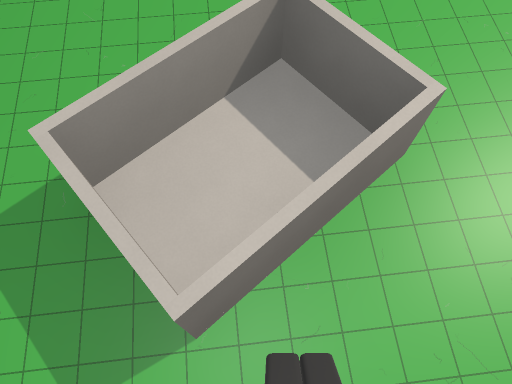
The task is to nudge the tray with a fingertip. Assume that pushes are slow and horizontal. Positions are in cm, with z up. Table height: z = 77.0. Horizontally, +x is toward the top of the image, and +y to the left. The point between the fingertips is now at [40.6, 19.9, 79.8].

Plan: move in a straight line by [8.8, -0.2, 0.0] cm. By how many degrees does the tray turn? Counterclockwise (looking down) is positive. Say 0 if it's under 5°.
19
